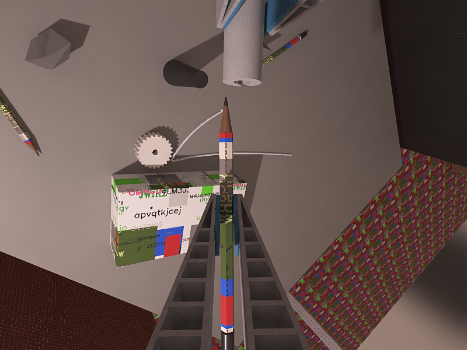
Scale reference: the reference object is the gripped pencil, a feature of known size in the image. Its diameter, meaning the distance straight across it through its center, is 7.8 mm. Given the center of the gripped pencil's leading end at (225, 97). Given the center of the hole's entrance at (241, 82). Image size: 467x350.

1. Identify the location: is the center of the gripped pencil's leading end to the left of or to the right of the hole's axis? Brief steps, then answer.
Leading end at (225, 97), hole at (241, 82)
Gap along the axis ≈ 9.0 mm
Pushed straight in, it lands at (226, 78)
Its miss has a component of 15.6 px to the left
Scale that way ≈ 1.92 px/mm
Offset = 15.6 / 1.92 = 8.1 mm
Answer: left
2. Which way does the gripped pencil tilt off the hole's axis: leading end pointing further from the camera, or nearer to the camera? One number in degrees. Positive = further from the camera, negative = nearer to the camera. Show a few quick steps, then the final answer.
If it were straight, the gripped pencil would be seen about 81° from end-on
It's seen about 81° from end-on
Its tail end leans 81 - 81 = 0°
Answer: 0
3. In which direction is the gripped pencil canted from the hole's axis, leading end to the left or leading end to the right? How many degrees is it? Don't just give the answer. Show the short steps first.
Leading end at (225, 97)
50 mm back along its center line: (226, 192)
If it were straight, that would be at (222, 192)
The difference has a component of 4.0 px to the right
At about 1.86 px/mm, that's 4.0 / 1.86 = 2.2 mm
Its tail end leans asin(2.2 / 50) = 3° that way, so its leading end points to the left
Answer: 3° left
